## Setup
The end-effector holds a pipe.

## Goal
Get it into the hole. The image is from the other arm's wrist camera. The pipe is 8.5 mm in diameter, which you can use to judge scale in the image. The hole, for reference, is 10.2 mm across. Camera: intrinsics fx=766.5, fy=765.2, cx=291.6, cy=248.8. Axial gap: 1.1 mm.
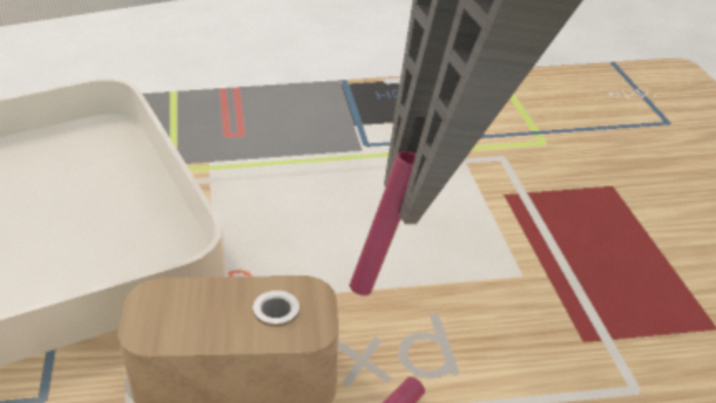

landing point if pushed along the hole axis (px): (360, 290)
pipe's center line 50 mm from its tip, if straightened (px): (368, 170)
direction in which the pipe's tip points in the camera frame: [-0.23, 0.76, 0.60]
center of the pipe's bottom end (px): (360, 287)
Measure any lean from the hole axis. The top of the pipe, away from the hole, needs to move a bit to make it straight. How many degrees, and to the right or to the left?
14° to the left
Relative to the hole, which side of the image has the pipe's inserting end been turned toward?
Left
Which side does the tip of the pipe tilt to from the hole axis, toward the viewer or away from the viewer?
toward
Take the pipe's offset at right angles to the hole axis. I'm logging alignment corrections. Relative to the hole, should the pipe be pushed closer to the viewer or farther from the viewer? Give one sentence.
It should be pushed closer to the viewer.
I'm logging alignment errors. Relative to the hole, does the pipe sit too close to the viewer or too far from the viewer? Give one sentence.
It sits too far from the viewer.
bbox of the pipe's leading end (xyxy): [349, 279, 372, 295]
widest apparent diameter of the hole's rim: 29 px
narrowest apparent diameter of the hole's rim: 21 px
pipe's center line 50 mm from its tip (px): (405, 170)
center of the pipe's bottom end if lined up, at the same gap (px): (276, 304)
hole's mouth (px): (276, 306)
